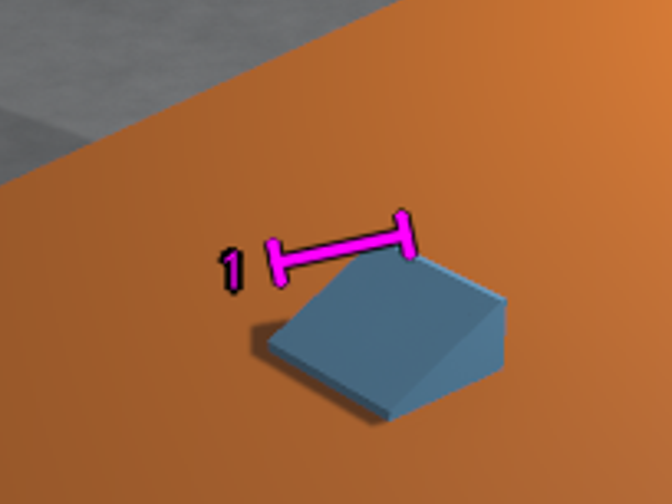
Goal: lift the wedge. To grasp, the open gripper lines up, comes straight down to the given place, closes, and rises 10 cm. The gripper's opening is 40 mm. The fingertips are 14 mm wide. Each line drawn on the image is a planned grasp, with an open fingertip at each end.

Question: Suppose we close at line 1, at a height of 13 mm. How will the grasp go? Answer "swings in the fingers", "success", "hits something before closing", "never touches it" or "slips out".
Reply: never touches it
